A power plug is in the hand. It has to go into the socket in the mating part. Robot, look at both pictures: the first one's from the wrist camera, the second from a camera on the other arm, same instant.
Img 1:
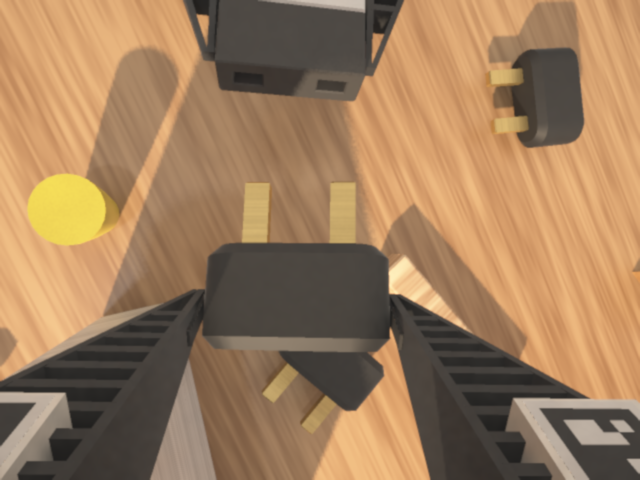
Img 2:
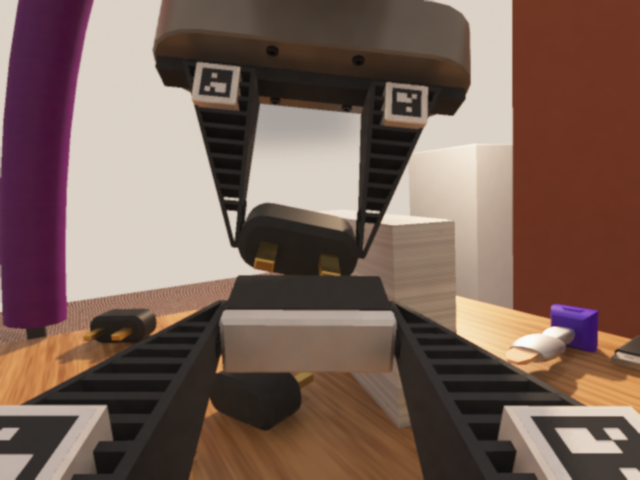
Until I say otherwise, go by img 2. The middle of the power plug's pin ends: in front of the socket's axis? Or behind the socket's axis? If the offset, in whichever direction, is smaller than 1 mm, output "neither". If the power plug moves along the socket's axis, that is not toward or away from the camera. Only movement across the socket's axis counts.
behind
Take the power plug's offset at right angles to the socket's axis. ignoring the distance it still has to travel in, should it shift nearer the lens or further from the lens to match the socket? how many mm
nearer the lens, 4.2 mm
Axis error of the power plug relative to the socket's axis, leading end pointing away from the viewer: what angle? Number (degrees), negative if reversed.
0
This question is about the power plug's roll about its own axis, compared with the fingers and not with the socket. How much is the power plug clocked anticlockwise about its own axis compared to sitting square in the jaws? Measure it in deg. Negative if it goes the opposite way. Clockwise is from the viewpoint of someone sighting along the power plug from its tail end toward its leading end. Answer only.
7
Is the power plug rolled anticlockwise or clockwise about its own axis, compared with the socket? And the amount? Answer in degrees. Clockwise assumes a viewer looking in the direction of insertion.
11° anticlockwise
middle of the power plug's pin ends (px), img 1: (300, 183)
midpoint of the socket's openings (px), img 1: (290, 83)
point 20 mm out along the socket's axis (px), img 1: (287, 154)
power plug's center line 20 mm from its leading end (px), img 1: (298, 259)
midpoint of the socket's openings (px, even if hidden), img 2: (308, 297)
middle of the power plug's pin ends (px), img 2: (297, 272)
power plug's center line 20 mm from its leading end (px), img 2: (298, 250)
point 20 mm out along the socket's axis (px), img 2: (309, 268)
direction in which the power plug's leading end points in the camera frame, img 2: [0.02, 0.33, -0.94]
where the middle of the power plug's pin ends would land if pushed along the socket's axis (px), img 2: (294, 311)
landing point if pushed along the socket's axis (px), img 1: (303, 92)
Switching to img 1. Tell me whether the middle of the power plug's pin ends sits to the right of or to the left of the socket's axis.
right
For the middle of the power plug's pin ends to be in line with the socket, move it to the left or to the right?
left
